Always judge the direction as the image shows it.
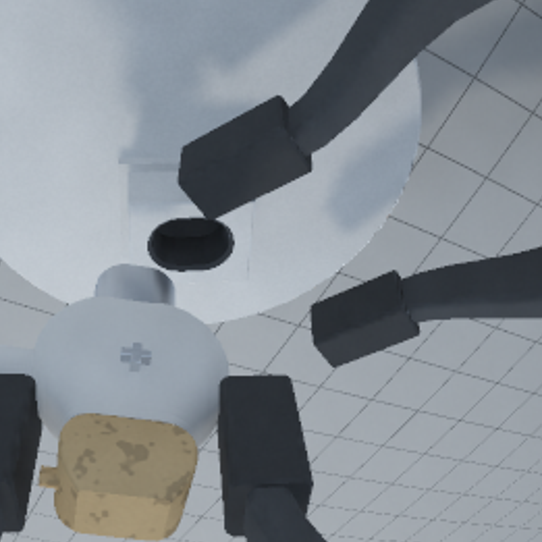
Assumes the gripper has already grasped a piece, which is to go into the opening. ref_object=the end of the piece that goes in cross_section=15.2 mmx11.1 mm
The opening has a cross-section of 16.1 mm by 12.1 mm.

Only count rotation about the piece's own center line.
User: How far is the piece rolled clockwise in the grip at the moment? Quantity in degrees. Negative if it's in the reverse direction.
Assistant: 9
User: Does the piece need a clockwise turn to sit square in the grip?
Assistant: No
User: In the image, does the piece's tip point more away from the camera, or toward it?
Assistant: Away
